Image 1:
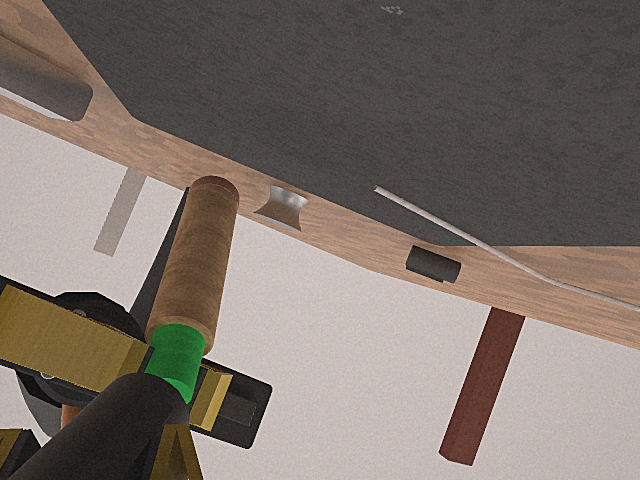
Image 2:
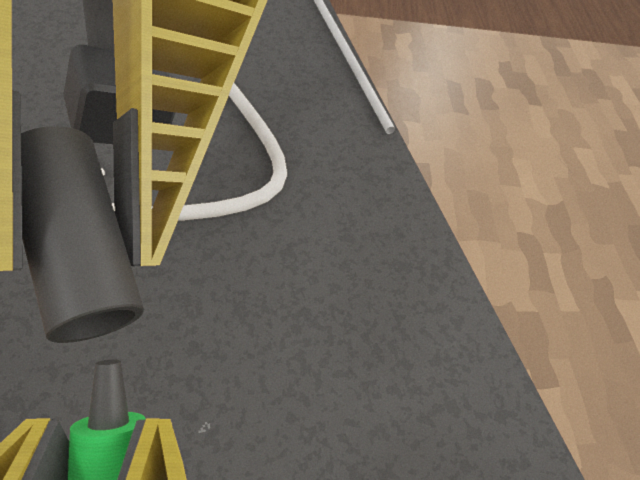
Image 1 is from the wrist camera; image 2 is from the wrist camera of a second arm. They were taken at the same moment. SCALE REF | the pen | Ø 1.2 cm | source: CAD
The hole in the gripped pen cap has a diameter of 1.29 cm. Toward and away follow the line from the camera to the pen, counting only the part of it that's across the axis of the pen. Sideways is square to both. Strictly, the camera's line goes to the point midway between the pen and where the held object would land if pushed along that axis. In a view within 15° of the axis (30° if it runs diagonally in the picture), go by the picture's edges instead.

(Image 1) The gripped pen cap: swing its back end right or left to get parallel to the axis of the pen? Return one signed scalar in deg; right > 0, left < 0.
16
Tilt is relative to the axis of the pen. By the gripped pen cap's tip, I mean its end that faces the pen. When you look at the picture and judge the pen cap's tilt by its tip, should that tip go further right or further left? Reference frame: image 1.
The tip should go further left.
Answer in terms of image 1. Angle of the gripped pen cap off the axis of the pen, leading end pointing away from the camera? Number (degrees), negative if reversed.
24
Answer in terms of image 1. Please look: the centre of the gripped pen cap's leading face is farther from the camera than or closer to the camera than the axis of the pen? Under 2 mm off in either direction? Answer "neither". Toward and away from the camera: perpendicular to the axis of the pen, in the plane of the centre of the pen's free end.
closer
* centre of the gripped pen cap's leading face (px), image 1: [145, 414]
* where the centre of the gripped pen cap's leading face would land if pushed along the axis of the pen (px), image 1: [150, 395]
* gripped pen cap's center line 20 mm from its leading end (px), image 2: [70, 225]
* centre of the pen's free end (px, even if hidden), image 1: [156, 434]
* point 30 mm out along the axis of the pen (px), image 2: [107, 166]
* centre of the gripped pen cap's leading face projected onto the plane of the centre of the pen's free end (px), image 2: [97, 347]
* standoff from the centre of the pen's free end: 4 mm
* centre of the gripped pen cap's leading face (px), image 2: [97, 325]
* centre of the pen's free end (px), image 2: [108, 362]
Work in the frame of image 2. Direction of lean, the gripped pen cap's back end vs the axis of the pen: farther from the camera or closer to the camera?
farther
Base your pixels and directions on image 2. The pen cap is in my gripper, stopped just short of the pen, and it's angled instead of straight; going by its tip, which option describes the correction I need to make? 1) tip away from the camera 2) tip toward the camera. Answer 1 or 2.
1
